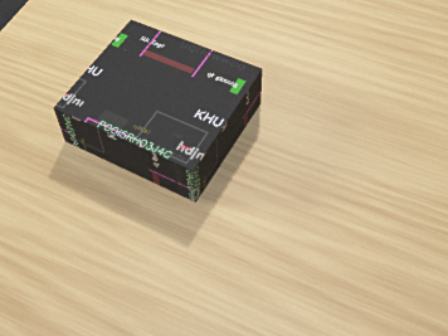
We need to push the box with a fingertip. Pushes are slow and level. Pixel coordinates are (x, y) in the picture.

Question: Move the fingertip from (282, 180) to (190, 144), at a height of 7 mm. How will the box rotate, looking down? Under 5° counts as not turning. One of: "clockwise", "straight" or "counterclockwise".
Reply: clockwise
